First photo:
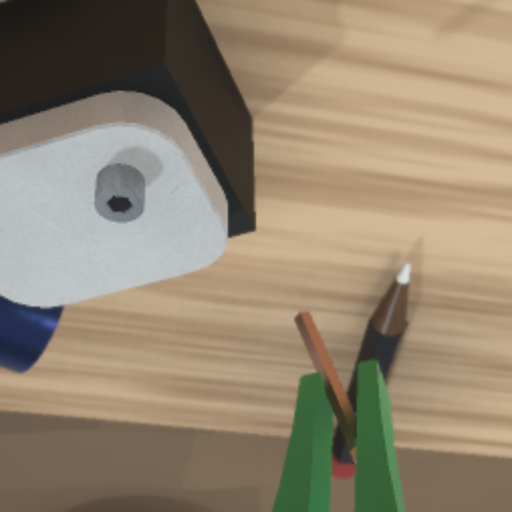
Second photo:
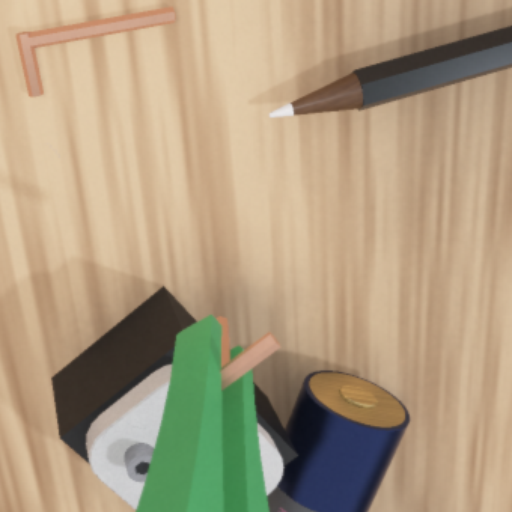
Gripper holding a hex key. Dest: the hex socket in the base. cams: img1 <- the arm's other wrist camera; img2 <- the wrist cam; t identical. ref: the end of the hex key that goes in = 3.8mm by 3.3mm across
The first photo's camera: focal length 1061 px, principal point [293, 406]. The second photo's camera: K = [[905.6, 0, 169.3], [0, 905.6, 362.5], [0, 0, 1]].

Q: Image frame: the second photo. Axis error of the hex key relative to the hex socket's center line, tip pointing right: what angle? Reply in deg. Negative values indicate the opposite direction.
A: +9

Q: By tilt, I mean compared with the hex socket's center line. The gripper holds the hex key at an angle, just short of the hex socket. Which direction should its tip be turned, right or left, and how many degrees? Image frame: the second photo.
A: Left, 9 degrees

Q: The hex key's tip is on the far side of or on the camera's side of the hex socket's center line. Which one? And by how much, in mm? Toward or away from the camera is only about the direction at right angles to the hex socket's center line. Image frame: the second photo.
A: 33 mm to the camera's side

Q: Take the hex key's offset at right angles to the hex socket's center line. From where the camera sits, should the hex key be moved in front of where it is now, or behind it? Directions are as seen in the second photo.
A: behind

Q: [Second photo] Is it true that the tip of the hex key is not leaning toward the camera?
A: Yes
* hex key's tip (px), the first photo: [302, 317]
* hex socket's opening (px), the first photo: [119, 205]
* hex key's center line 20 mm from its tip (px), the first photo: [334, 390]
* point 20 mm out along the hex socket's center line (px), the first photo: [113, 298]
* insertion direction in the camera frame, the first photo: [-0.04, -0.84, 0.54]
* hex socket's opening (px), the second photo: [143, 469]
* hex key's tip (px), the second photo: [220, 323]
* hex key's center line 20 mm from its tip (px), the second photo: [222, 350]
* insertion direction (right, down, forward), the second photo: [-0.18, -0.49, 0.85]
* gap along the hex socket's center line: 1 mm
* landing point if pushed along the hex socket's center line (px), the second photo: [220, 322]
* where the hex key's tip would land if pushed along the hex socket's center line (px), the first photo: [302, 314]

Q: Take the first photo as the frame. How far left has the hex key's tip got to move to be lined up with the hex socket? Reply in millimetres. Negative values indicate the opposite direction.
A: +33
